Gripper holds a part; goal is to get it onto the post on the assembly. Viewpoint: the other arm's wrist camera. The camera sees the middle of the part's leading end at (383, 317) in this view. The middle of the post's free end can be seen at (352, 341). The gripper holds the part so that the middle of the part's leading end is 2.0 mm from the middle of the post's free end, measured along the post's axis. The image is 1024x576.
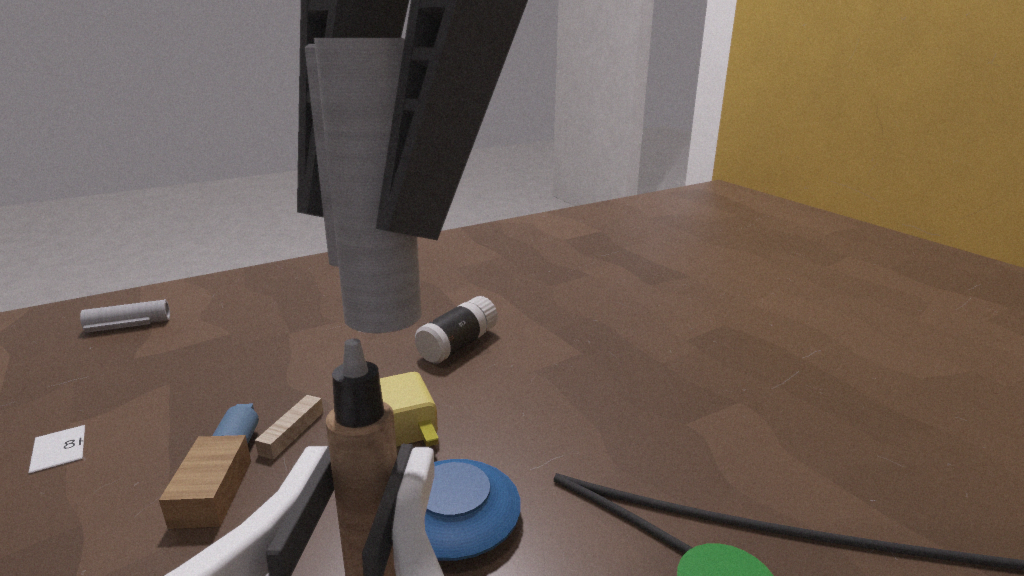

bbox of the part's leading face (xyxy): [344, 302, 421, 333]
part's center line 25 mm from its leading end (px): (373, 195)
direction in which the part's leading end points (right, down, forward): [0.00, 0.93, 0.37]
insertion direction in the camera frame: [0.00, 0.93, 0.37]
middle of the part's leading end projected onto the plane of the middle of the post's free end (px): (384, 326)
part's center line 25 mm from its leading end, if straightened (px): (373, 195)

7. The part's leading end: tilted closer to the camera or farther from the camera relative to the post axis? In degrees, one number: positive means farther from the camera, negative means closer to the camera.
0

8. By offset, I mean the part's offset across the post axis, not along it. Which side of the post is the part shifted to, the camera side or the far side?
The far side, 5.6 mm.

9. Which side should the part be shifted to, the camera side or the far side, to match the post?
The camera side, 5.6 mm.
